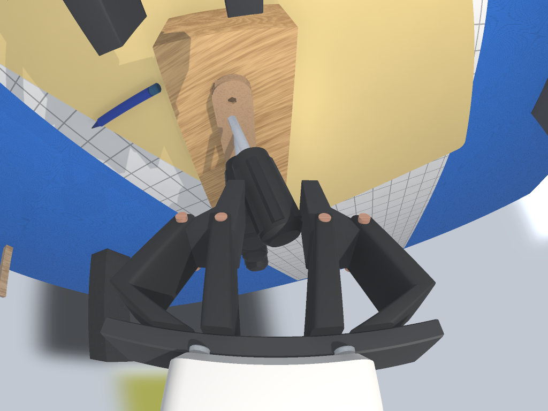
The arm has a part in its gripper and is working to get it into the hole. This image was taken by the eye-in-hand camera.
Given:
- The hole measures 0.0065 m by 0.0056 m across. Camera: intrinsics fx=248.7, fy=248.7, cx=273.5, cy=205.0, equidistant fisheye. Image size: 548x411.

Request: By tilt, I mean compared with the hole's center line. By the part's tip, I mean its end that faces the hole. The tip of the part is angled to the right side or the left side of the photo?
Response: It is angled to the left side.
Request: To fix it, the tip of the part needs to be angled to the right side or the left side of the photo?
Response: It needs to be angled to the right side.
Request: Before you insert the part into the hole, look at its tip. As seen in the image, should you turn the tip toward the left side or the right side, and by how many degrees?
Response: The right side, 12 degrees
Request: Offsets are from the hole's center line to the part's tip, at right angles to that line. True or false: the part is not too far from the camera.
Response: False
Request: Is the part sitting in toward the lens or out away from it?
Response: out
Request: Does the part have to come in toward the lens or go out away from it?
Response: in
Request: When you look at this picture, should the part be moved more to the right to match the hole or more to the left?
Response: right
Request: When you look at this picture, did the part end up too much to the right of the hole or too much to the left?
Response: left
